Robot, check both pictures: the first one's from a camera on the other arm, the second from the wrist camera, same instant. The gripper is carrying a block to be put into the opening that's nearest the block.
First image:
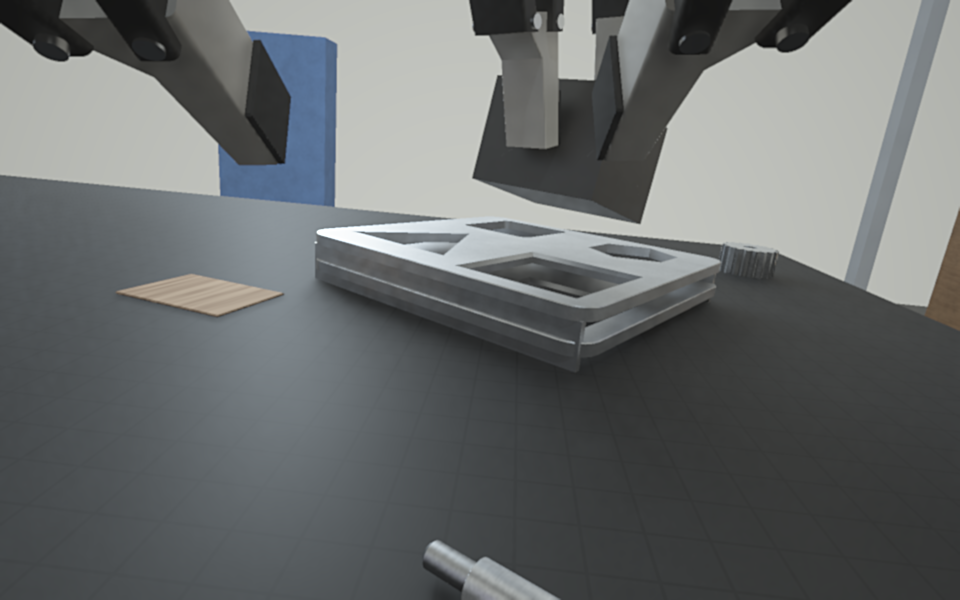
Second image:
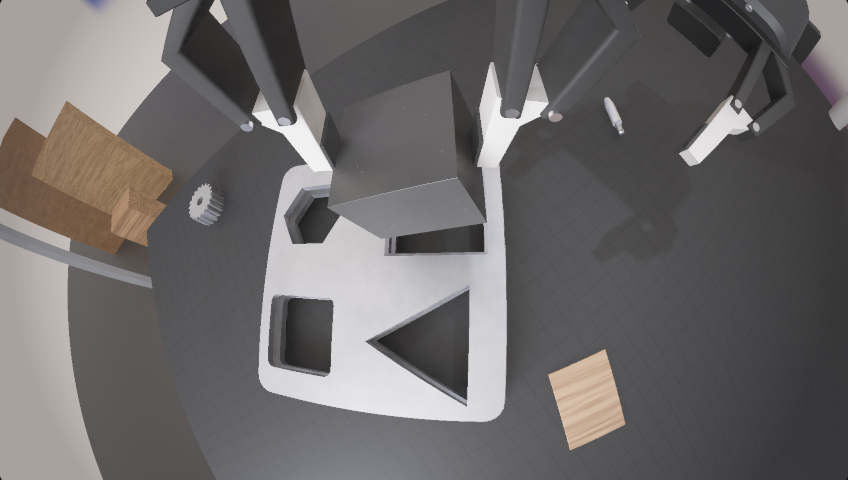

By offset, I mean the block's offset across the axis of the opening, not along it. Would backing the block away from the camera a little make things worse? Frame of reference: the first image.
No
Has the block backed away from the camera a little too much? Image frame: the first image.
No
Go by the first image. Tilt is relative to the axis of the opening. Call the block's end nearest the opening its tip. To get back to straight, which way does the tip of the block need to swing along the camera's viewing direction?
Away from the camera
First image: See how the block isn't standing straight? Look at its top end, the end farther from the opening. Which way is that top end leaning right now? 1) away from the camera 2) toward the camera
1
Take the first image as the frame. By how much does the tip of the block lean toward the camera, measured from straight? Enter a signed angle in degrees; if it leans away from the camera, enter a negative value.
11°
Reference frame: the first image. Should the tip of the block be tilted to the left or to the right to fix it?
The tip should be tilted to the right.
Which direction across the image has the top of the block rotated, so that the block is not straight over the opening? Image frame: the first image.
Right
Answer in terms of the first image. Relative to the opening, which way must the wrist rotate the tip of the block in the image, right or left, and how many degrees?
Right, 8 degrees
